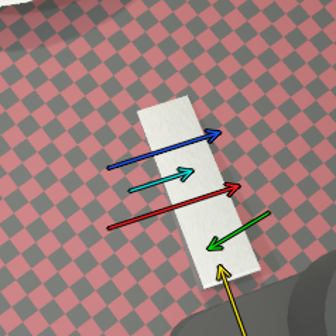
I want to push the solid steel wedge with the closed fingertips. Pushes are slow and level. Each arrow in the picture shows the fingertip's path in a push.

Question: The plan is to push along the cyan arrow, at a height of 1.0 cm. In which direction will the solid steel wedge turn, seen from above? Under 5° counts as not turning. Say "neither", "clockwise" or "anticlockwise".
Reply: clockwise
